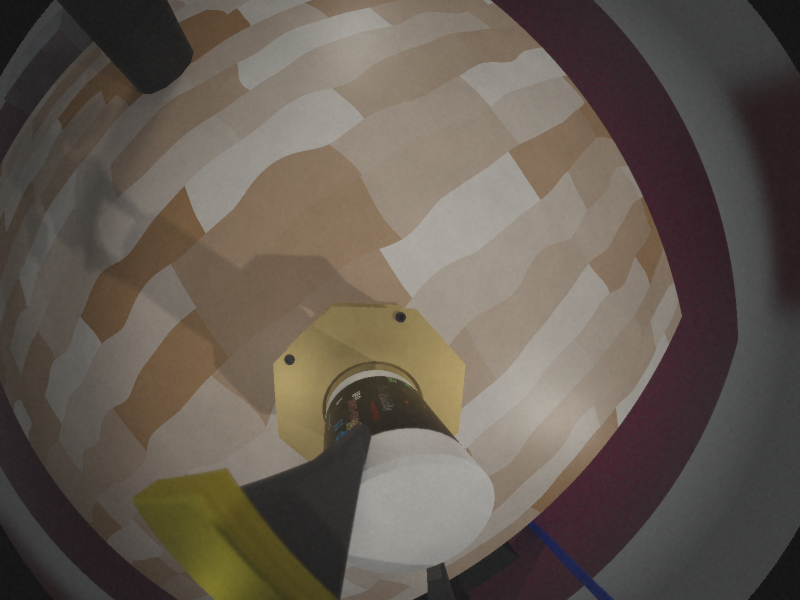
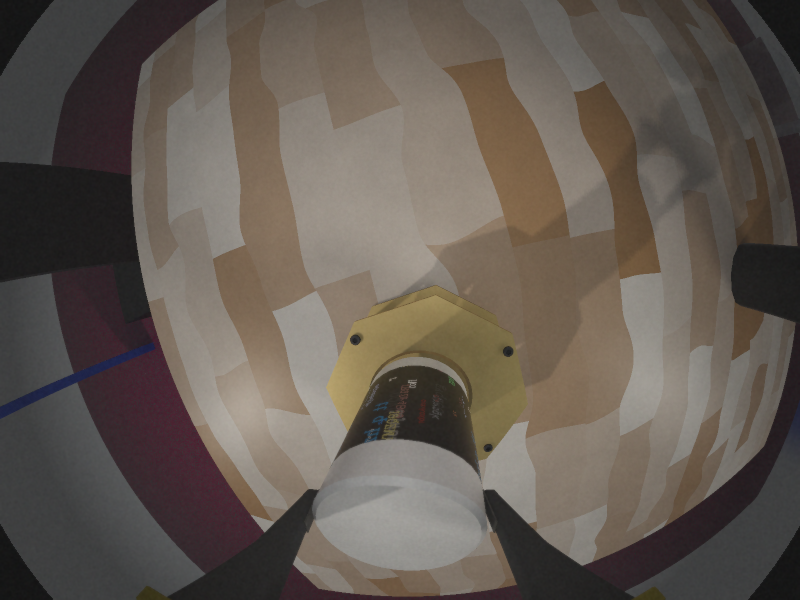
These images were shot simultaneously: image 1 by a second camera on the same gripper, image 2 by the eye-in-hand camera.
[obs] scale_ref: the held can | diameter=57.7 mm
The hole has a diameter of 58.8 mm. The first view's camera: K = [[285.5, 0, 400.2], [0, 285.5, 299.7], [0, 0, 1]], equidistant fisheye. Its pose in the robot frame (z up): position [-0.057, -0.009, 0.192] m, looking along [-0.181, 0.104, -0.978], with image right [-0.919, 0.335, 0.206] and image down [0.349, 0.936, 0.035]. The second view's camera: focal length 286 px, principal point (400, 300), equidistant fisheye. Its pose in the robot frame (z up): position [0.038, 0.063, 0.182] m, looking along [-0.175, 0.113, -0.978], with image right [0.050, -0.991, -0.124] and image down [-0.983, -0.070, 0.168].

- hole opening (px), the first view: (374, 410)
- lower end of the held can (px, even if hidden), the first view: (374, 414)
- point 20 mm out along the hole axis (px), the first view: (378, 424)
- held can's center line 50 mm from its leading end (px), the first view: (389, 459)
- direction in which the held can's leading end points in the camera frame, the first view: [-0.21, -0.03, 0.98]
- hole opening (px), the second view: (420, 398)
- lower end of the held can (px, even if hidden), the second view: (417, 400)
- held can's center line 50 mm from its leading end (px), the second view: (409, 455)
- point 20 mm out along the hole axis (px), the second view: (417, 416)
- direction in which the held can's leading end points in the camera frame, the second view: [0.12, -0.17, 0.98]
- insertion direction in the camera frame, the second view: [0.12, -0.17, 0.98]
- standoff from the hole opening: 3.4 mm
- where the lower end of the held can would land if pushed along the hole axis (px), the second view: (418, 397)
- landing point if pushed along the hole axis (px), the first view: (373, 412)
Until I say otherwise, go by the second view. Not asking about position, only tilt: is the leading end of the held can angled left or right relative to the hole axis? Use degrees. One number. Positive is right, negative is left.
0
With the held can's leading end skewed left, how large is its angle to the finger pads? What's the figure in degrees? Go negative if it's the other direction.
-7
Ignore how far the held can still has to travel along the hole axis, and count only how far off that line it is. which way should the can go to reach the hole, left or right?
right
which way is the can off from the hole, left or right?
left
